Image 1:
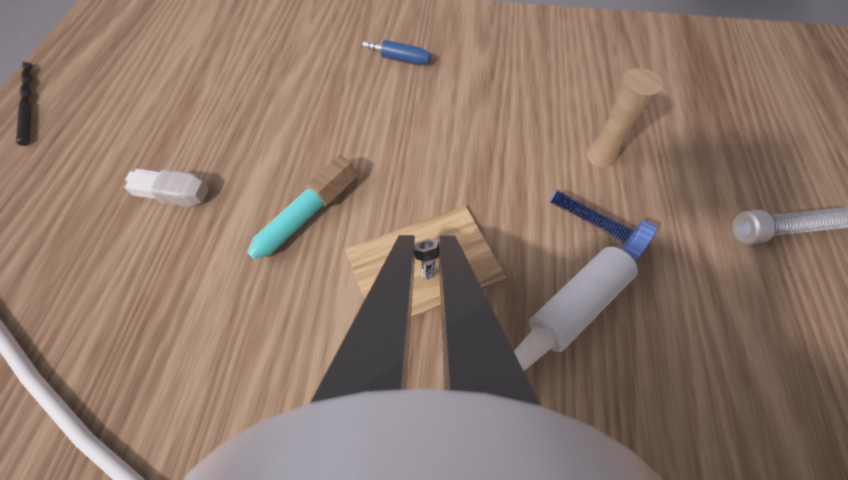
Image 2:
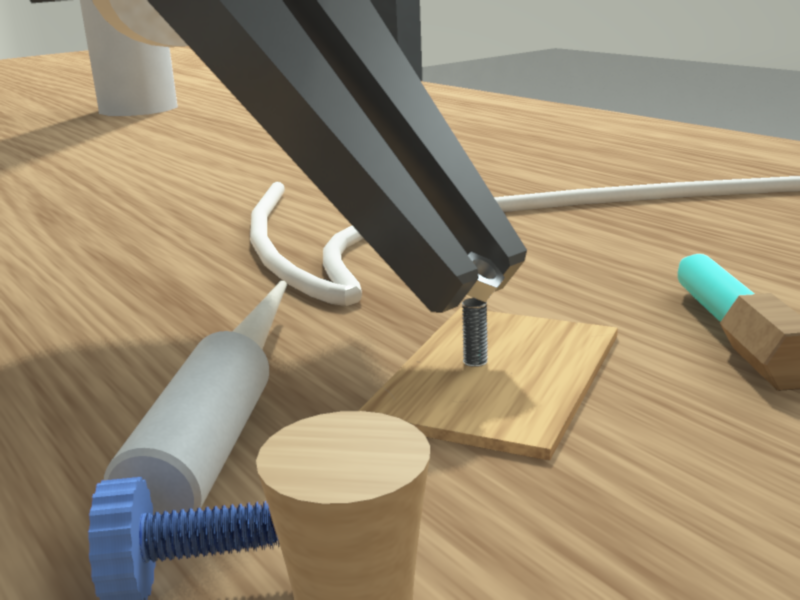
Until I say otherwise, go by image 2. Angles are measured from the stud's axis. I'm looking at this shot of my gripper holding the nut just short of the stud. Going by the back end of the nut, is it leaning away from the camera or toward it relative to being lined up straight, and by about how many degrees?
Toward the camera, 16°
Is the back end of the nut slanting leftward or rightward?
It slants rightward.
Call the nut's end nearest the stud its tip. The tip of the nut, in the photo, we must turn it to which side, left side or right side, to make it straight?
right
